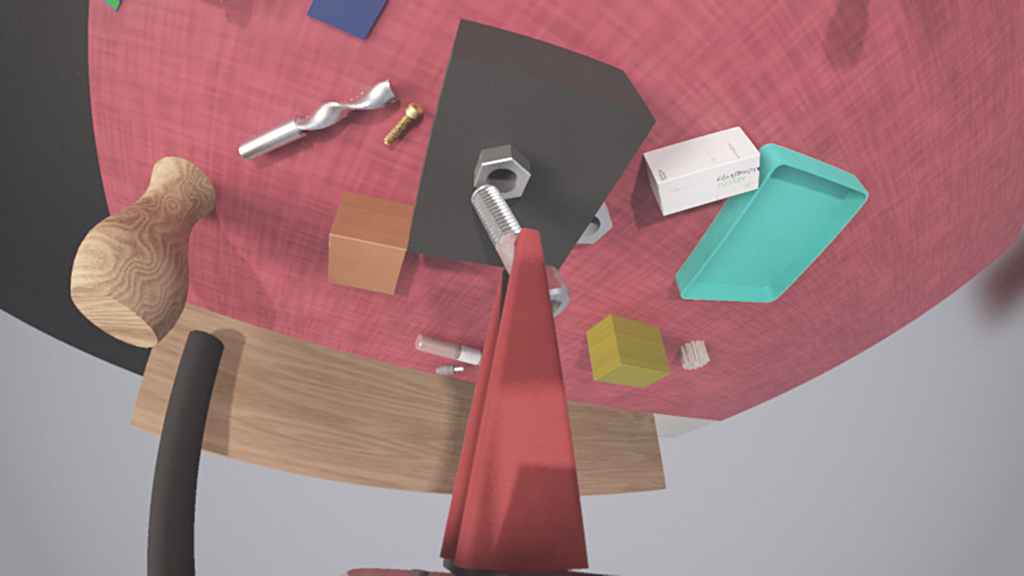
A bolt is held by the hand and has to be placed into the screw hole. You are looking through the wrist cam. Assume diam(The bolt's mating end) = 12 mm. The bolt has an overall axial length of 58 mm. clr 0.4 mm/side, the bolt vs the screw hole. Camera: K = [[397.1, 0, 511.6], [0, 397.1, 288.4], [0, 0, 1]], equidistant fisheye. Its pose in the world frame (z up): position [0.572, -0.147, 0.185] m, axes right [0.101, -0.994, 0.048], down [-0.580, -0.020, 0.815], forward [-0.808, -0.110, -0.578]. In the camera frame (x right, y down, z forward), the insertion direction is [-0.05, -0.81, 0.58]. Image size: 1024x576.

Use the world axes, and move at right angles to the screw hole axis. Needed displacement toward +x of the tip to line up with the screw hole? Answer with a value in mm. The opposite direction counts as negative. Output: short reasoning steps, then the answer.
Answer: Move to the right ≈ 7.1 mm, along [0.09, -1.00, 0.00]
Move further from the camera ≈ -5.7 mm, along [-1.00, -0.09, 0.00]
x: 7.1 × 0.09 + -5.7 × -1.0 = 6.3 mm
Answer: +6.3

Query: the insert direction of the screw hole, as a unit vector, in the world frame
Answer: [0.00, 0.00, -1.00]

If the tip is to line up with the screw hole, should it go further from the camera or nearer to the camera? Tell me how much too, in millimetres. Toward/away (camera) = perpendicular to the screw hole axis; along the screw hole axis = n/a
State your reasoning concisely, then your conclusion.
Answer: Tip at (484, 195), screw hole at (502, 181)
Gap along the axis ≈ 2.0 mm
Pushed straight in, it lands at (484, 192)
Its miss has a component of 10.8 px further from the camera
Scale that way ≈ 1.89 px/mm
Offset = 10.8 / 1.89 = 5.7 mm
Answer: 5.7 mm nearer

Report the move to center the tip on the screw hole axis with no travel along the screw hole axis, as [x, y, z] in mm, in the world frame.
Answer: [6.3, -6.6, 0.0]

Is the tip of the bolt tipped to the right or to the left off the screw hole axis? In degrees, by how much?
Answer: 20 degrees left

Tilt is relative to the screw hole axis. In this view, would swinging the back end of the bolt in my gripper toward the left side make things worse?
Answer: No

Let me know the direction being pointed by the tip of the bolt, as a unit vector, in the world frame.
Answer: [0.00, 0.34, -0.94]

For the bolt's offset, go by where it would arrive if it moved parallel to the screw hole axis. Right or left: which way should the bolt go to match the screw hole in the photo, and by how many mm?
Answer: Right, 7.1 mm

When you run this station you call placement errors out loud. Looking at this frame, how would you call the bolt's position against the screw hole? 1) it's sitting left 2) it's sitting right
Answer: 1

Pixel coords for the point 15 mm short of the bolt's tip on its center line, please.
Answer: (498, 220)

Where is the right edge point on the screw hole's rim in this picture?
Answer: (518, 180)

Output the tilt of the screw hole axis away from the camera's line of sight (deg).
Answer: 39

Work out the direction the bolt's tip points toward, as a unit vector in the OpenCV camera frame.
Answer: [-0.39, -0.77, 0.51]

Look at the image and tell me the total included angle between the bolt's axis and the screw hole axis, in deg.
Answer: 20
